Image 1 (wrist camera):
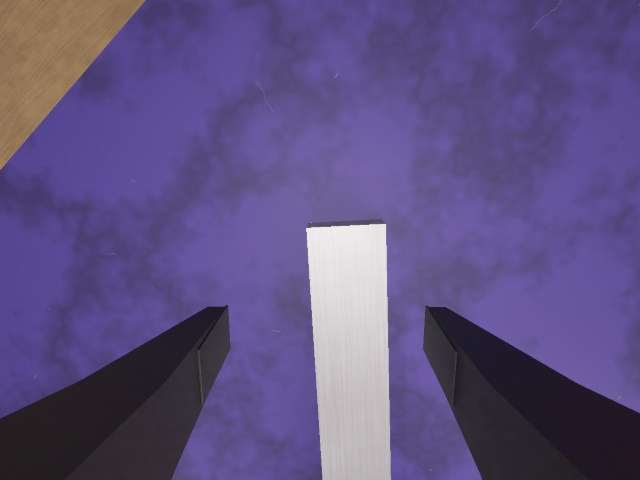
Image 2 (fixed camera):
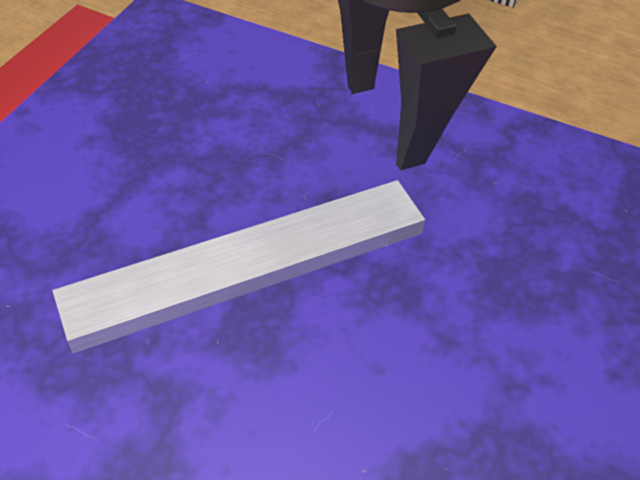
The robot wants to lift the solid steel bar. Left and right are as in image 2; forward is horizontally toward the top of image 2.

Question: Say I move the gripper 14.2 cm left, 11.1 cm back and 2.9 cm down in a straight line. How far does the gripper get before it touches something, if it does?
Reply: All the way
